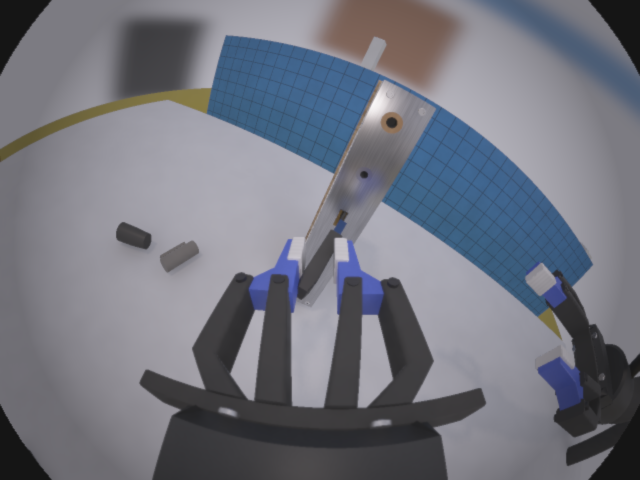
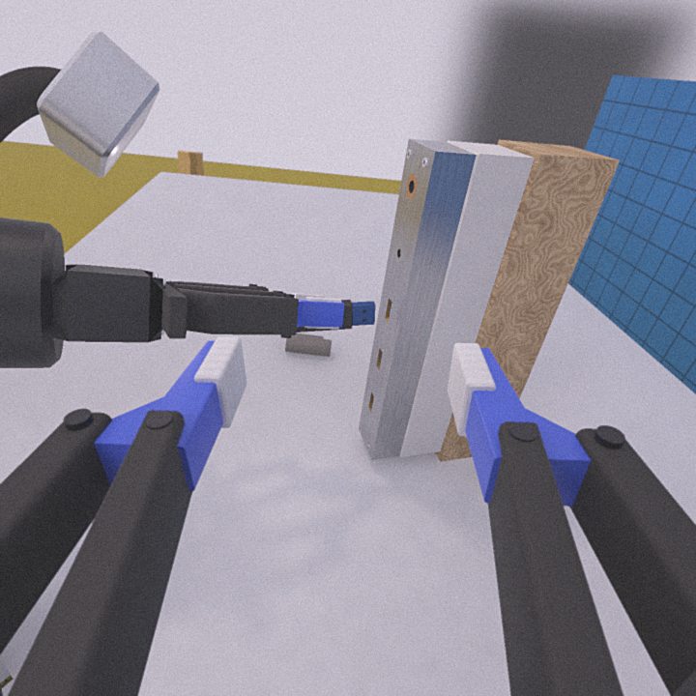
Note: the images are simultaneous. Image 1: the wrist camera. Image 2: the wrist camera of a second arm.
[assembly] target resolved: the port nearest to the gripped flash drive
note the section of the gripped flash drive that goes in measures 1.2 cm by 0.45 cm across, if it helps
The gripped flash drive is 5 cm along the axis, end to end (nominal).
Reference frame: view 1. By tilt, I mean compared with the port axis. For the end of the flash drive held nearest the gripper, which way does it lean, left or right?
left
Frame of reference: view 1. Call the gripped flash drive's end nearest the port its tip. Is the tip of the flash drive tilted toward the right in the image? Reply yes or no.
yes
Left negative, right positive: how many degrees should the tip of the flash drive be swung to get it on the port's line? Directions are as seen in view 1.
-10.0°
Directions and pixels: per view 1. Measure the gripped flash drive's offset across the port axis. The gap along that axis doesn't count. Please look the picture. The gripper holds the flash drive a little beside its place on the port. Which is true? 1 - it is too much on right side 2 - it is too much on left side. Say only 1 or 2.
1
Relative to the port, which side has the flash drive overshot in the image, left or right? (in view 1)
Right
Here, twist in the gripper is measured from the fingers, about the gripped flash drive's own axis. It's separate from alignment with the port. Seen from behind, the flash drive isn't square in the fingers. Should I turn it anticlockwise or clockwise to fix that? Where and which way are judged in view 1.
anticlockwise
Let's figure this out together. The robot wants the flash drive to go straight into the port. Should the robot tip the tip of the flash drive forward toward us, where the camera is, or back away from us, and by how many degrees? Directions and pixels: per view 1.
Back away from us, 4.9 degrees.
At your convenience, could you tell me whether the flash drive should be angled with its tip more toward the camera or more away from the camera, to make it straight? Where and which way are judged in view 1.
Away
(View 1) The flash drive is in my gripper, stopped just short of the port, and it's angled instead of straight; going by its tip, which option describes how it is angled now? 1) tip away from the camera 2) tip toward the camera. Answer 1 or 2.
2
